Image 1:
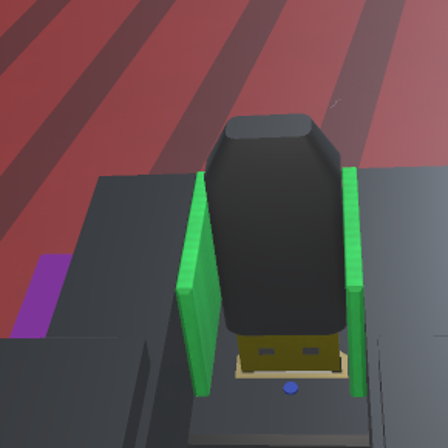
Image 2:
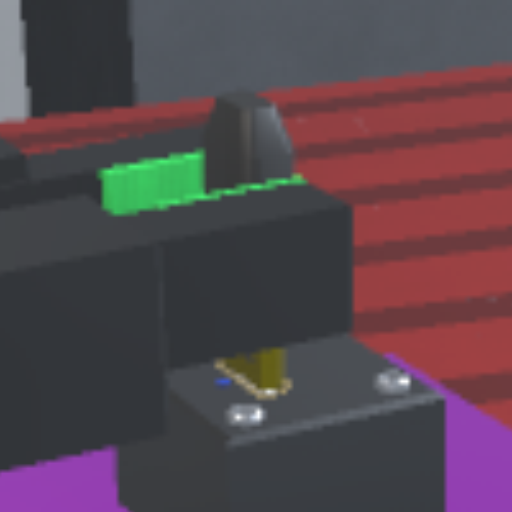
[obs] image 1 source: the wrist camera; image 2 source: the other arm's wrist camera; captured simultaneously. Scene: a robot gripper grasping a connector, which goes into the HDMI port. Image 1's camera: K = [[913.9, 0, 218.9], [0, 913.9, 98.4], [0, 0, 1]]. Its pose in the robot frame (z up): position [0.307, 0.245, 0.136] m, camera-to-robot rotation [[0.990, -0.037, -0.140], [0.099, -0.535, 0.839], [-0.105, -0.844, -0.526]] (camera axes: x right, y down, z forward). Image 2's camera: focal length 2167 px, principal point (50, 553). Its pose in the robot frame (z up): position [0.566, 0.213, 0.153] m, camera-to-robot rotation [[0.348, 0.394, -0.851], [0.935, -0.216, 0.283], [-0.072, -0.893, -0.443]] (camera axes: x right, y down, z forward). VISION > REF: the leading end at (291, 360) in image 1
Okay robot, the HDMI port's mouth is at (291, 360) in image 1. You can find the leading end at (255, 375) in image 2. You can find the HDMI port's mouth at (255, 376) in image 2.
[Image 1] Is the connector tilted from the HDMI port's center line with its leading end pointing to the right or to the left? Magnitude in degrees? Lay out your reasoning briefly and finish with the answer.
Leading end at (291, 360)
30 mm back along its center line: (275, 195)
If it were straight, that would be at (275, 195)
The difference has a component of 0.8 px to the left
At about 7.89 px/mm, that's 0.8 / 7.89 = 0.1 mm
Its top leans asin(0.1 / 30) = 0° that way
=> 0 degrees

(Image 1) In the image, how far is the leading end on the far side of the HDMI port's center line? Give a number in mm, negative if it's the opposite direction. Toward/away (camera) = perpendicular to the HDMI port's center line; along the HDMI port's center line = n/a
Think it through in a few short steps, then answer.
Image 1: leading end at (291, 360), HDMI port at (291, 360)
Image 2: leading end at (255, 375), HDMI port at (255, 376)
Let g be the gap along the axis, d the offset away from image 1's camera, and s the offset to the right in image 1
s ≈ -0.1 mm
In image 1 it looks 0.1 mm out along the axis: 0.67 g + 0.74 d = 0.1
In image 2 it looks -0.1 mm across the axis (right is positive): 0.86 d + 0.51 s = -0.1
Solving: g = 0.2 mm, d = -0.1 mm
=> -0.1

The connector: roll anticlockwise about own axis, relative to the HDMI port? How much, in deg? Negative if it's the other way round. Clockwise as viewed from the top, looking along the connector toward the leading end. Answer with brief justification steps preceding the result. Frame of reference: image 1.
Across its leading end, its midline runs from (242, 360) to (340, 359)
Matched to the HDMI port, that would run from (242, 360) to (340, 359)
So it's rolled about 0°
=> 0

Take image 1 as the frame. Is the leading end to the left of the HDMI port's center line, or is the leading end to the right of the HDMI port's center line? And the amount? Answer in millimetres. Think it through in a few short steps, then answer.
Leading end at (291, 360), HDMI port at (291, 360)
Gap along the axis ≈ 0.2 mm
Pushed straight in, it lands at (291, 360)
Its miss has a component of 0.6 px to the left
Scale that way ≈ 6.94 px/mm
Offset = 0.6 / 6.94 = 0.1 mm
=> 0.1 mm left

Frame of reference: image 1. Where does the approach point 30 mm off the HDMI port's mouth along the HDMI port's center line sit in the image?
(276, 196)

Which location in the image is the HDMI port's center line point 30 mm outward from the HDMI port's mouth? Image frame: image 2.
(249, 176)

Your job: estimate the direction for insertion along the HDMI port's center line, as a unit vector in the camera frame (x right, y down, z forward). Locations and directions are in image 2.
[0.07, 0.89, 0.44]

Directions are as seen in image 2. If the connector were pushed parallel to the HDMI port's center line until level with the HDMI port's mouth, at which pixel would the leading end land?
(255, 376)
